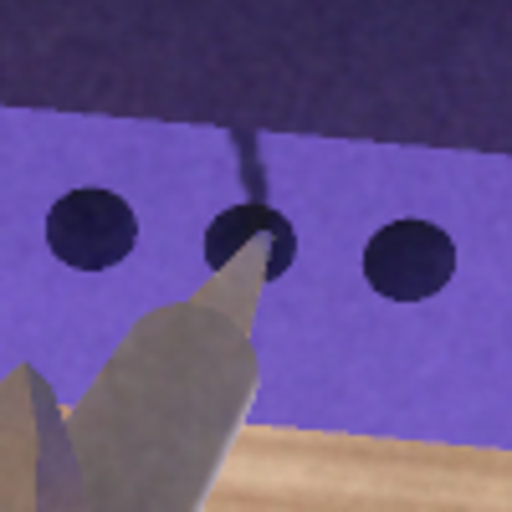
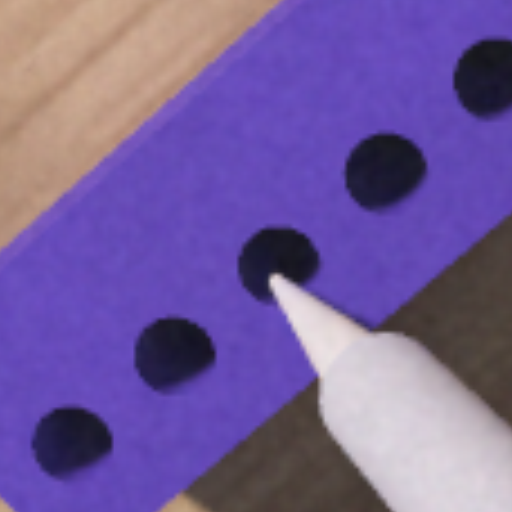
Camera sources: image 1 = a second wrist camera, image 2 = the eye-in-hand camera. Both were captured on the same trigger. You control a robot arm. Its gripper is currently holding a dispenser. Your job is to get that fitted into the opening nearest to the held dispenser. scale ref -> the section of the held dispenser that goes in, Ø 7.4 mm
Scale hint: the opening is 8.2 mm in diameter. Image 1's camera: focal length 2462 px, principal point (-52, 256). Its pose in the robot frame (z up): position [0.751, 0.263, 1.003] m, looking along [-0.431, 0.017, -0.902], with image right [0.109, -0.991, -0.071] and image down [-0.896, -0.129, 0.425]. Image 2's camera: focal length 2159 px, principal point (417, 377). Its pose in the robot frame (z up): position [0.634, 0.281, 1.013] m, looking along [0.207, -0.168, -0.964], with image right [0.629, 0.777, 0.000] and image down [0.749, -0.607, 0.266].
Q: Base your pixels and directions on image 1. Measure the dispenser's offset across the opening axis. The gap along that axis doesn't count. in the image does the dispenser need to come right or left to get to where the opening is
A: left
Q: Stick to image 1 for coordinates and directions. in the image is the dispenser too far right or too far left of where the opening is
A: too far right
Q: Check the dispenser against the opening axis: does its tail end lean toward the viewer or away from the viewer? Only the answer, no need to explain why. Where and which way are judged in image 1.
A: Toward
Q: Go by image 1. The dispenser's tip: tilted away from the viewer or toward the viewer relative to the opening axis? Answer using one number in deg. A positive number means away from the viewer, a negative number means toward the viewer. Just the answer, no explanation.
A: +12
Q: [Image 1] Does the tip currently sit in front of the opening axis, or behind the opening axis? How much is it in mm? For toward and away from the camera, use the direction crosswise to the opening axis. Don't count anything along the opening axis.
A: 1 mm in front
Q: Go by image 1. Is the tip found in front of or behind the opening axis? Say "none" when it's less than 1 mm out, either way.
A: none
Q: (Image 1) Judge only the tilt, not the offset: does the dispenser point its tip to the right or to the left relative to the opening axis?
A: Right
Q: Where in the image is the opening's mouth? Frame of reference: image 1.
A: (249, 245)
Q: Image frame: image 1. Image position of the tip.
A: (264, 238)
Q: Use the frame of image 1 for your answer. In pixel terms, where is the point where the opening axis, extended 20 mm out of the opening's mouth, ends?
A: (259, 349)
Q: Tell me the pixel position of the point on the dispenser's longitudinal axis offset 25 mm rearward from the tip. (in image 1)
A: (222, 311)
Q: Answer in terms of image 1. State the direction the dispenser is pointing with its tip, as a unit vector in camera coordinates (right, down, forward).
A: [0.25, -0.23, 0.94]
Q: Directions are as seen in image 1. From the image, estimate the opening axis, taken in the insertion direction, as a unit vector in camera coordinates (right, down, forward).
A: [0.07, -0.43, 0.90]
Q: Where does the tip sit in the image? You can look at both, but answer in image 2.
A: (276, 281)
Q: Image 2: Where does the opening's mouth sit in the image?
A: (279, 266)
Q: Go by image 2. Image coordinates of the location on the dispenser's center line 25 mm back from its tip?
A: (334, 343)
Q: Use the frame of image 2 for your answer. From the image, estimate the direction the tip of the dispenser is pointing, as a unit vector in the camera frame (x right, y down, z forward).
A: [-0.26, -0.26, 0.93]
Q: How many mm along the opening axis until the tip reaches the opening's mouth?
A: 0 mm
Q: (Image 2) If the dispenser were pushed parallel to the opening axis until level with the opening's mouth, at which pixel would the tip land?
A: (277, 280)
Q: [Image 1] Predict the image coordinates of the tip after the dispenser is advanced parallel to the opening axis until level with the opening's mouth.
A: (264, 237)
